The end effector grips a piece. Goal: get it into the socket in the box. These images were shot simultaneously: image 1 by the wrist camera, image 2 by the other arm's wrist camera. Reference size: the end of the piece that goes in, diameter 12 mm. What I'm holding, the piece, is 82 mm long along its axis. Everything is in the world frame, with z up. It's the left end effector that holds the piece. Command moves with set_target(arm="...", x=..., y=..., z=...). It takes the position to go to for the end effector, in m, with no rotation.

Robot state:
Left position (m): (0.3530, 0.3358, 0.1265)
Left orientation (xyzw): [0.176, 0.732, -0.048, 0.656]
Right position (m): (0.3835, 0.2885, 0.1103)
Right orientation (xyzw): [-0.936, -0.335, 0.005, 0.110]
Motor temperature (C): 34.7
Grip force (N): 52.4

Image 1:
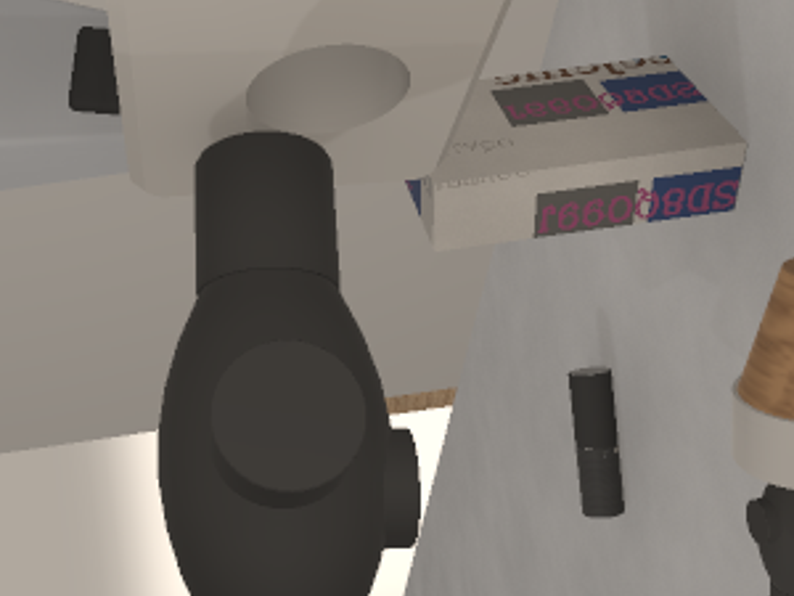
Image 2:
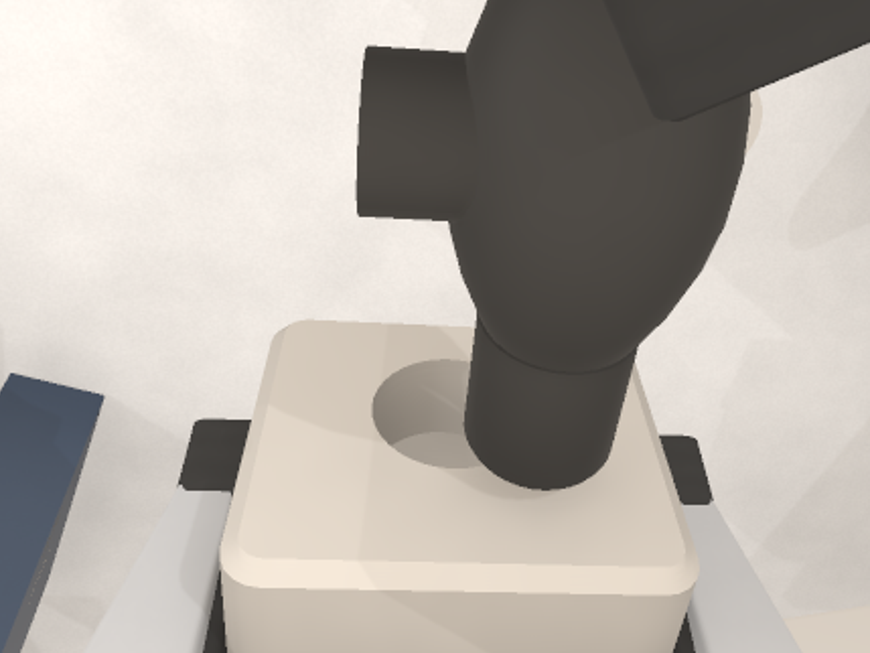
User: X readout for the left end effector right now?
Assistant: 0.3530
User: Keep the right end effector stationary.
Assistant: set_target(arm="right", x=0.3835, y=0.2885, z=0.1103)
